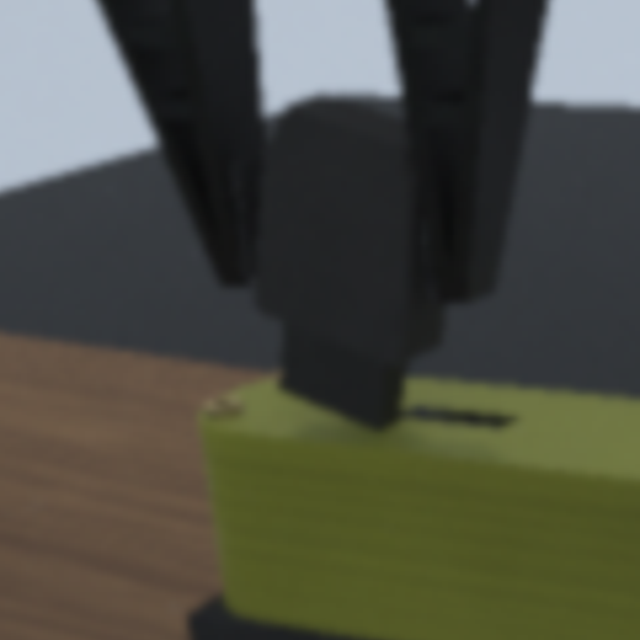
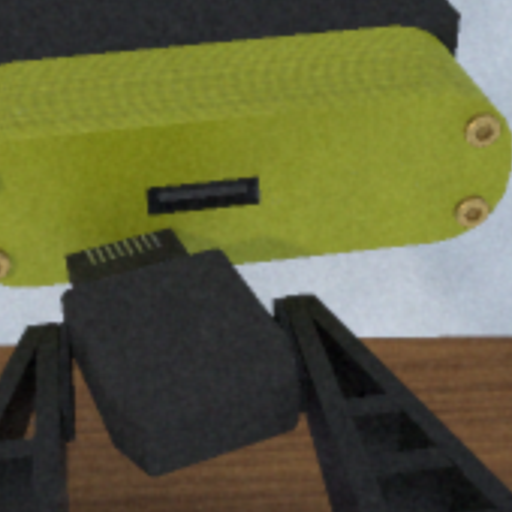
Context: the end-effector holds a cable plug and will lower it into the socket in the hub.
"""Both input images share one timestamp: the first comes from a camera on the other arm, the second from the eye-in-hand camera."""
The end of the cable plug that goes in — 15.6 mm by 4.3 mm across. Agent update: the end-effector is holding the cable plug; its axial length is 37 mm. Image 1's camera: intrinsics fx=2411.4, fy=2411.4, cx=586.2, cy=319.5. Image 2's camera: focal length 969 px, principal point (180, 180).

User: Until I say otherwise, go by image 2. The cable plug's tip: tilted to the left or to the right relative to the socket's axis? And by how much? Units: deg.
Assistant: Left, 15 deg

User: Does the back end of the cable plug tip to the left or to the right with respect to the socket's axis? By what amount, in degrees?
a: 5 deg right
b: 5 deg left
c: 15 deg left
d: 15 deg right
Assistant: d

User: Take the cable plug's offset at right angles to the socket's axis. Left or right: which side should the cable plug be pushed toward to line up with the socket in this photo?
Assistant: right

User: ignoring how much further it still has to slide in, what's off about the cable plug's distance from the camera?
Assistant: it's too far

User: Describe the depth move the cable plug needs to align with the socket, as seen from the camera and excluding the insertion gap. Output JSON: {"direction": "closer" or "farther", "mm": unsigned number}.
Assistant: {"direction": "closer", "mm": 5.5}

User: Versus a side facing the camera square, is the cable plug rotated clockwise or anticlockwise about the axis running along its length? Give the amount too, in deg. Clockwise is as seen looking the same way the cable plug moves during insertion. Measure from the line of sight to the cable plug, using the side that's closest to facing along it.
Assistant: Clockwise, 20 deg
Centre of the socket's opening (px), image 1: (456, 416)
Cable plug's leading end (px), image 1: (339, 407)
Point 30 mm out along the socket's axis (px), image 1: (427, 172)
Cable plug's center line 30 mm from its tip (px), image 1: (361, 174)
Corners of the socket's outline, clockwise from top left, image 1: (392, 417), (415, 405), (522, 416), (499, 428)
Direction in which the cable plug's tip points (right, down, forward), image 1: [-0.13, 0.91, 0.39]
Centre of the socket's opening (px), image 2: (203, 196)
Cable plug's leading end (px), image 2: (119, 252)
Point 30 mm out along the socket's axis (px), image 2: (238, 337)
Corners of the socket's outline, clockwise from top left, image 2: (145, 188), (259, 176), (259, 203), (148, 215)
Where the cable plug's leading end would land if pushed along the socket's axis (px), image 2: (118, 243)
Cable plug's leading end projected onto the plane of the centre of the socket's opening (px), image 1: (341, 424)
